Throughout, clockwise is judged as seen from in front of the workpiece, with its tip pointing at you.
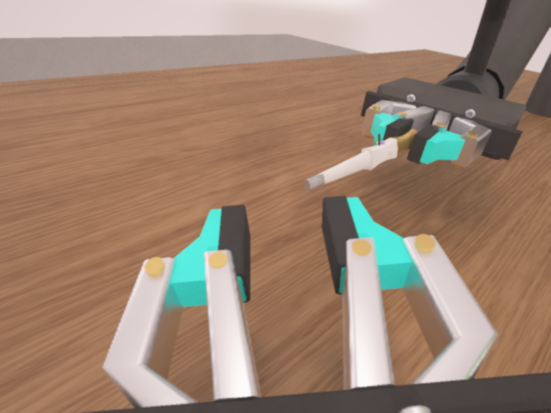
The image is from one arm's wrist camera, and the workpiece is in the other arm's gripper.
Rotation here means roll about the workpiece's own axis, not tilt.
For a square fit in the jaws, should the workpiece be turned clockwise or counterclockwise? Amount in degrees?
18° clockwise
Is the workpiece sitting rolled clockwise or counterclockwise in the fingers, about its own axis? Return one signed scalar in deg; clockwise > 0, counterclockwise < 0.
-18
